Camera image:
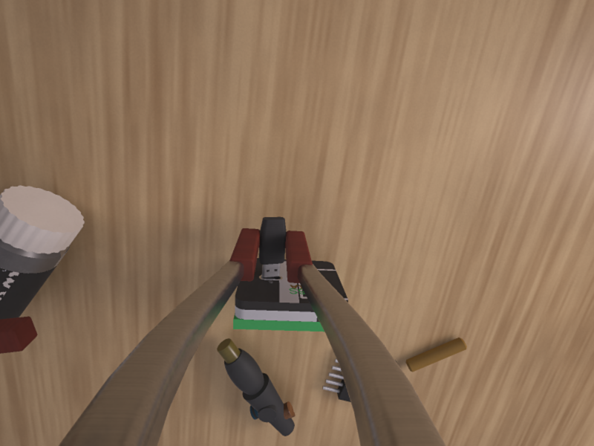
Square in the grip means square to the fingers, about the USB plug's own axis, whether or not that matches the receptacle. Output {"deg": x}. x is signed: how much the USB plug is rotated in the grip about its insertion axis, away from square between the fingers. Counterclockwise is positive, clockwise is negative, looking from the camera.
{"deg": 16}

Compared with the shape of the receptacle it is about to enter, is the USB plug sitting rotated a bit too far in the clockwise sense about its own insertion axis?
No

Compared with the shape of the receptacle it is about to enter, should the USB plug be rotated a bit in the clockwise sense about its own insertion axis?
Yes

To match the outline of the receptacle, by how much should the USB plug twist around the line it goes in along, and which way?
Clockwise, 16°.
